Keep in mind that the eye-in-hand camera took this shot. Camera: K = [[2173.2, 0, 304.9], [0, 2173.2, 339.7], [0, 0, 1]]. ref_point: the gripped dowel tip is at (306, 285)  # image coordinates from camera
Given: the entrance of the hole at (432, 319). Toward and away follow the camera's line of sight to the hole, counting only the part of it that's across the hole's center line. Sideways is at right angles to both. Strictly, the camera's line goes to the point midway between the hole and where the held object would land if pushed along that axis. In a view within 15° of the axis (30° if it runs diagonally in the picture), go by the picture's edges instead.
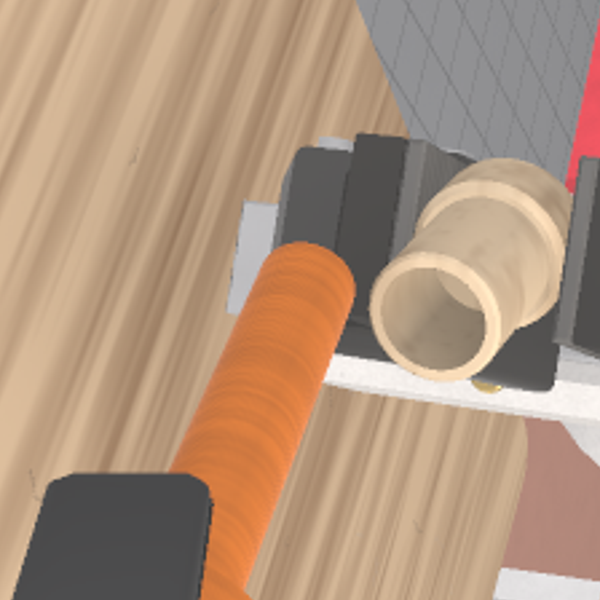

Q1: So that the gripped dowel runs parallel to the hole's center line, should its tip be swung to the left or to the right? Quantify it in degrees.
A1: Right, 13°
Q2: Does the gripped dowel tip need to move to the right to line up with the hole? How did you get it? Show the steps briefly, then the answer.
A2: Tip at (306, 285), hole at (432, 319)
Gap along the axis ≈ 2.4 mm
Pushed straight in, it lands at (316, 275)
Its miss has a component of 114.0 px to the left
Scale that way ≈ 10.21 px/mm
Offset = 114.0 / 10.21 = 11.2 mm
So: Yes
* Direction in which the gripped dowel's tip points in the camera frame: [0.22, -0.54, 0.81]
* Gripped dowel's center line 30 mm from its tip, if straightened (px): (170, 415)
